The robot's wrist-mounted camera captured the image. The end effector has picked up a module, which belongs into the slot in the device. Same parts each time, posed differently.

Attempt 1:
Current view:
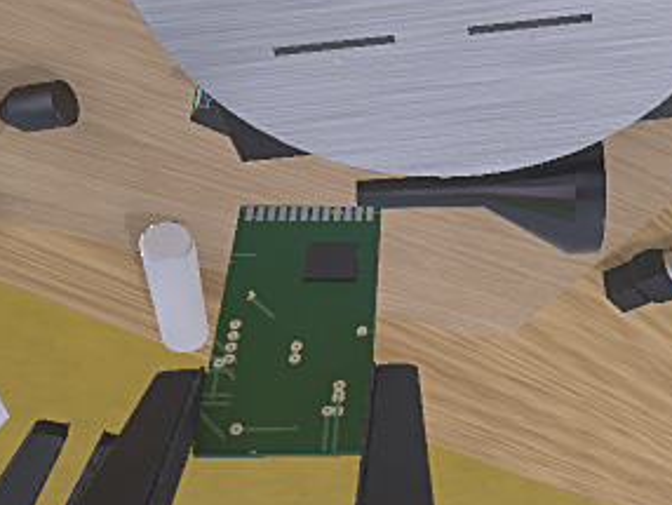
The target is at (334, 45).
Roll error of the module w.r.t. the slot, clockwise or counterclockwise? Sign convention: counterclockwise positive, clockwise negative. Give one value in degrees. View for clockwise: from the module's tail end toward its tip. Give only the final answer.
-8

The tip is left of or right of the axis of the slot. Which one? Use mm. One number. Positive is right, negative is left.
-2.1

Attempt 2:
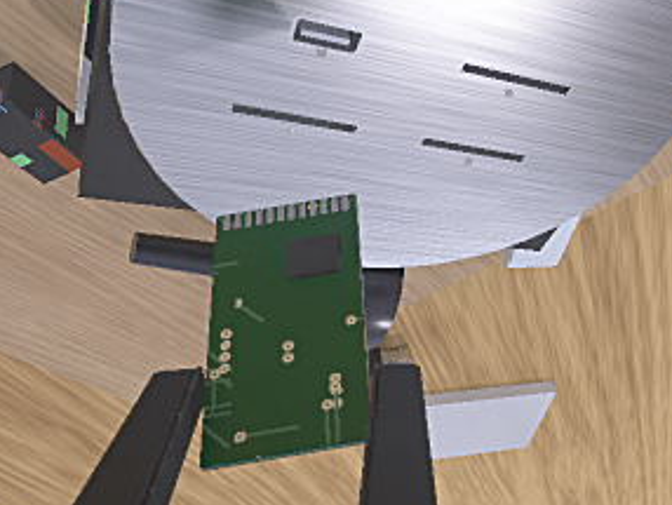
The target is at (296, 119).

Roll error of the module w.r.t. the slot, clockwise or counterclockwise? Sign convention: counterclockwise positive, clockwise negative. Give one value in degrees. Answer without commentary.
30

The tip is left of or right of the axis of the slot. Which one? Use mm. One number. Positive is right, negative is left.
-3.8

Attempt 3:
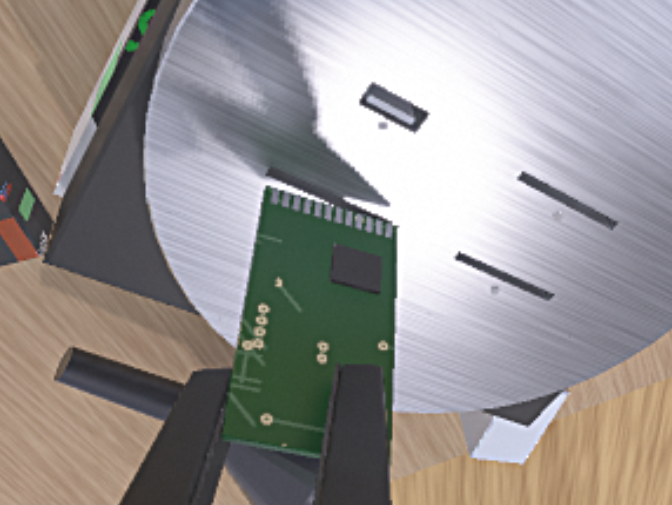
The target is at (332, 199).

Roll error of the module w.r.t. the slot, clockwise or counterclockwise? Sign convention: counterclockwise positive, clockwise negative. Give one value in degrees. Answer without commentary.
10

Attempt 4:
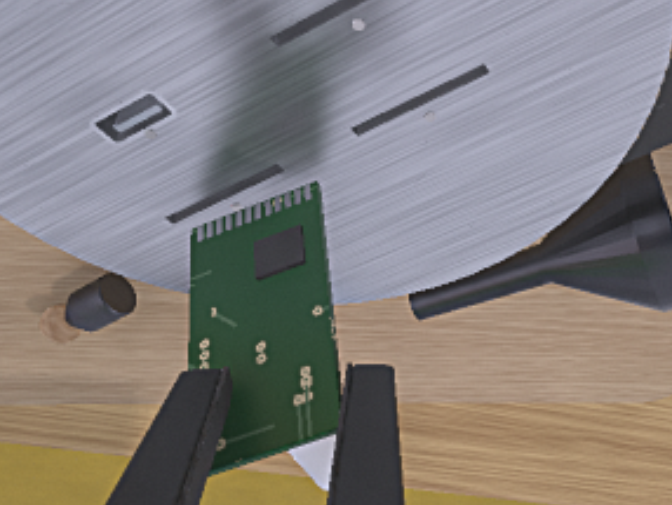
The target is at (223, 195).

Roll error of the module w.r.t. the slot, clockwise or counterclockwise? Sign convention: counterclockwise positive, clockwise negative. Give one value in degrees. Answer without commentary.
-9

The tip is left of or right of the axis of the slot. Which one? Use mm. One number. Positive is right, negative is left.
5.9

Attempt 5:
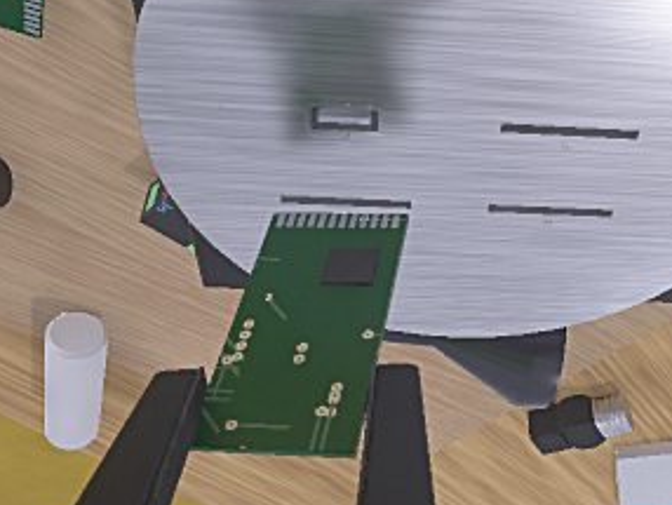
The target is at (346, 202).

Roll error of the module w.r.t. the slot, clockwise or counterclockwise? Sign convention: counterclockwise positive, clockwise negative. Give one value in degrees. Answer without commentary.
11

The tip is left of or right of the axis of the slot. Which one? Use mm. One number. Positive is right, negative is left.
-0.8
